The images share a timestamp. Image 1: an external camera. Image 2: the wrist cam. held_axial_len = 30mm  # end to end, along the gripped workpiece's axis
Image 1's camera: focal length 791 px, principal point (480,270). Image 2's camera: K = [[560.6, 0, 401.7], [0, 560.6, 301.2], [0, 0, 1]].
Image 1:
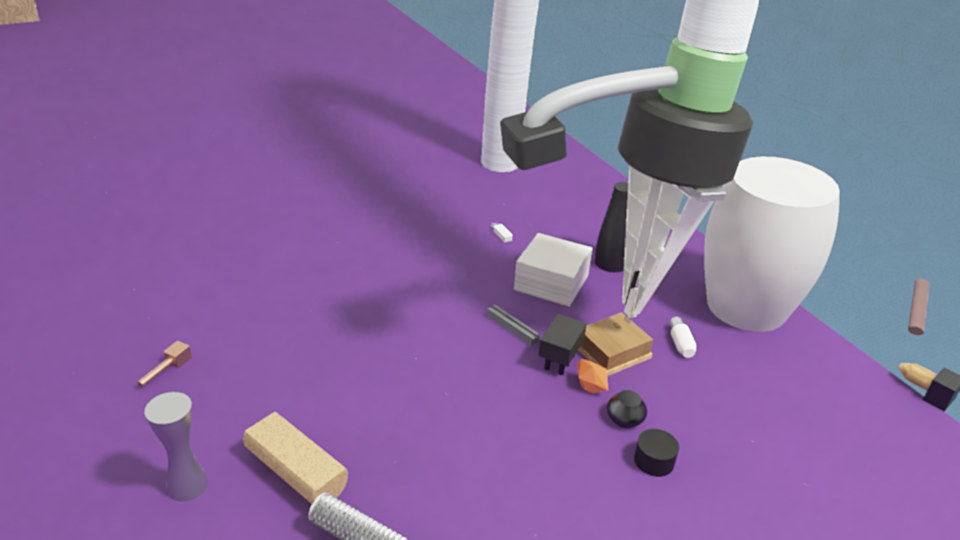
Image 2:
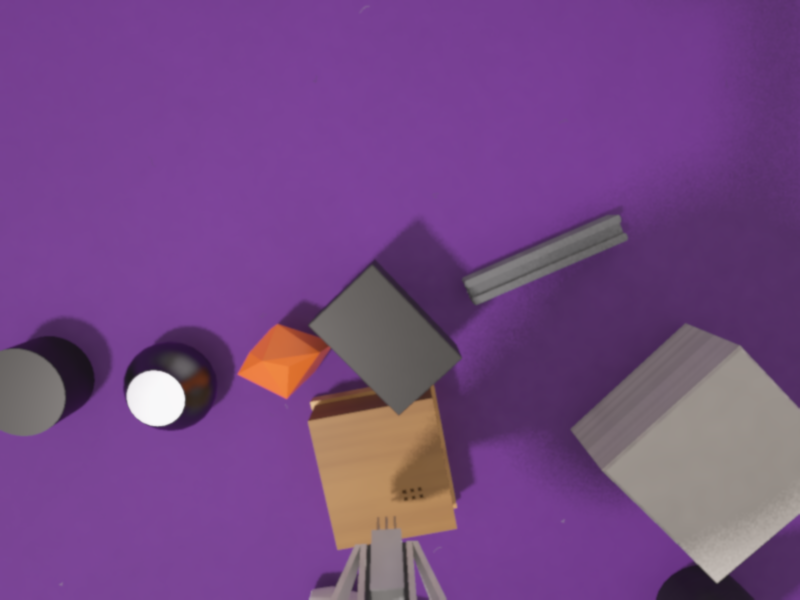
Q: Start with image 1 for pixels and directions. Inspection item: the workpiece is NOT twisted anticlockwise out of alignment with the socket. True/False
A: True
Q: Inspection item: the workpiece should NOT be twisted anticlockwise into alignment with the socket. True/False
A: False
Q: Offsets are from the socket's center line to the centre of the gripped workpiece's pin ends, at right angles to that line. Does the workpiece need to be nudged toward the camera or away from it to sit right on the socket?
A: Away from it
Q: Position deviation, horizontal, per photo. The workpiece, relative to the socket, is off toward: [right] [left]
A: Right
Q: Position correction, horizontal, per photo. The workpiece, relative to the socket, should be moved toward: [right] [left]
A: Left
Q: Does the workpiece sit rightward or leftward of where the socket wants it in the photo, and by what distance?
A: Rightward, 7.8 mm
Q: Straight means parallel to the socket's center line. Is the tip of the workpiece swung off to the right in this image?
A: No.
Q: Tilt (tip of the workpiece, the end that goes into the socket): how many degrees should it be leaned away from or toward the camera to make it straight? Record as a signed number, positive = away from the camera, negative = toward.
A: 6°
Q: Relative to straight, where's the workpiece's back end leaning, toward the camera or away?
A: It's leaning away from the camera.
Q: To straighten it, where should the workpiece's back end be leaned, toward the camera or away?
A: It should be leaned toward the camera.
